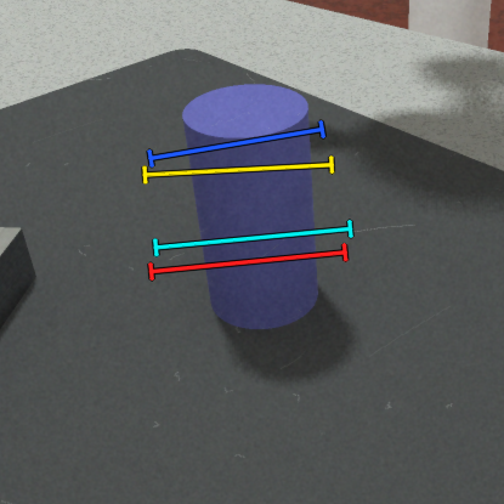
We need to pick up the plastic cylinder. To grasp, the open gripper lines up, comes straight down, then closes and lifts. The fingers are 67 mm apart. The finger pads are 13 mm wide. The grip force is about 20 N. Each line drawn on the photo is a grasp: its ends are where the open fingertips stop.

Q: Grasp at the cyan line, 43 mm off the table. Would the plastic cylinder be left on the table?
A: Yes.
